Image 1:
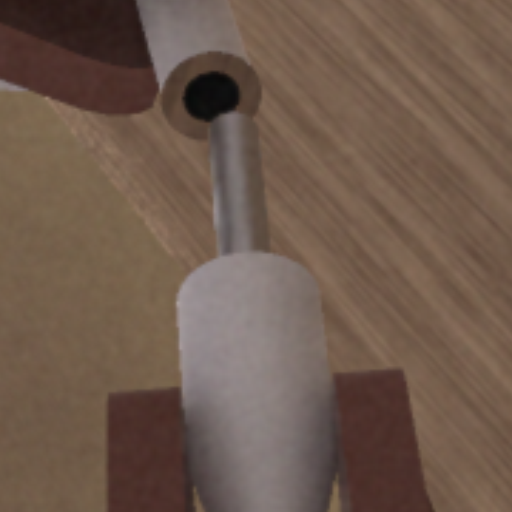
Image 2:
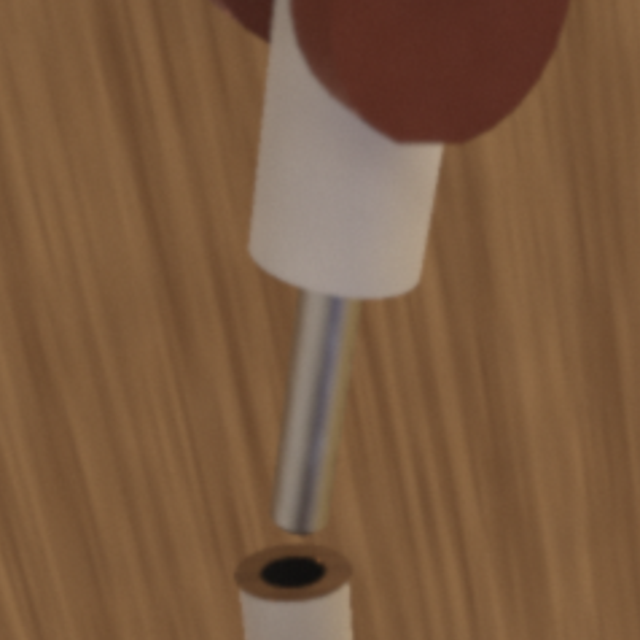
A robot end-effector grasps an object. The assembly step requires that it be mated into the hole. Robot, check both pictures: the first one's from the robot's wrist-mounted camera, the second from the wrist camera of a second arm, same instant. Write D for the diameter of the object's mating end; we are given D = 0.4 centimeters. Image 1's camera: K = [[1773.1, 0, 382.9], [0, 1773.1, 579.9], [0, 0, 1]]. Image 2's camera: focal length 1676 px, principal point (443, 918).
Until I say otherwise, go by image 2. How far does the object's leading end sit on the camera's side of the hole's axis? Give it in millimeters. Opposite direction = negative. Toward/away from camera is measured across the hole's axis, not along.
-1

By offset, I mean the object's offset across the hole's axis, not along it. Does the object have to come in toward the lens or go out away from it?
in

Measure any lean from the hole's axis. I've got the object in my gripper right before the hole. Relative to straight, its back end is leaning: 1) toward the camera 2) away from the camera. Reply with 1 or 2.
1
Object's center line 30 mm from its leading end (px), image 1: (261, 432)
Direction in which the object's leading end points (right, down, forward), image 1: [-0.11, -0.84, 0.53]
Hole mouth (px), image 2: (293, 572)
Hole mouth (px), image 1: (211, 96)

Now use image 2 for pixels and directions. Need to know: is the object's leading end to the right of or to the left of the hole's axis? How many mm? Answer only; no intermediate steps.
Right, 1 mm

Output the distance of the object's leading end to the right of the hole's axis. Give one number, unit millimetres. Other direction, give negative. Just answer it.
1
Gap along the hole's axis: 3 mm
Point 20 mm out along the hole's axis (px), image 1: (259, 251)
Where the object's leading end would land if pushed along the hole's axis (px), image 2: (300, 561)
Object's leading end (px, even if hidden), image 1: (232, 126)
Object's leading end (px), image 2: (297, 524)

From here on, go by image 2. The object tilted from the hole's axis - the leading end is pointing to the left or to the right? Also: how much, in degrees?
Left, 11 degrees

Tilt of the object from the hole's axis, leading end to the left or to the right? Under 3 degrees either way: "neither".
Left
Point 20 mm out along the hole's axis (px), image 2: (268, 275)
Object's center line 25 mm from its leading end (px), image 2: (351, 140)
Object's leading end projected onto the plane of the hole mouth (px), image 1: (226, 106)
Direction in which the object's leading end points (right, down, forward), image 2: [-0.18, 0.73, 0.66]

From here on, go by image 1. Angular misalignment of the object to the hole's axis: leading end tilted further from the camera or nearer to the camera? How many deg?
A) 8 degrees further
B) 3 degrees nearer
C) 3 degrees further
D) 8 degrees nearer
D
